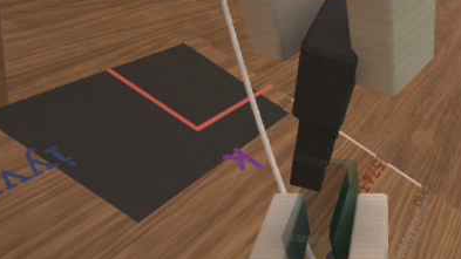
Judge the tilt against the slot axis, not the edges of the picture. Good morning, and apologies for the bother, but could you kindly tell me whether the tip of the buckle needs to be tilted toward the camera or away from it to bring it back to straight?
Toward
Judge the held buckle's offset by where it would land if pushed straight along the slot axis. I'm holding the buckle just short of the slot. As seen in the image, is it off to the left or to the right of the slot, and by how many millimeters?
To the right, 0.6 mm
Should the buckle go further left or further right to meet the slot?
left
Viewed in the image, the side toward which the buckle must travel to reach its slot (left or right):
Left
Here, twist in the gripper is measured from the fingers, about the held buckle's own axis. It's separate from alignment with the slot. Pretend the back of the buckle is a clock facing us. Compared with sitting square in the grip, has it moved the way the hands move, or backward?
It has moved backward, 25°.
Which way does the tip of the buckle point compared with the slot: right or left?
Left
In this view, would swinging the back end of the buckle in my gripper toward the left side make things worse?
No
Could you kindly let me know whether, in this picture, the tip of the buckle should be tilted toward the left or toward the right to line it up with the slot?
The tip should be tilted toward the right.
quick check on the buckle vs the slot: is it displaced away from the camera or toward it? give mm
away from the camera, 3.5 mm
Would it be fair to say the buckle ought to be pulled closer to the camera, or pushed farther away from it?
pulled
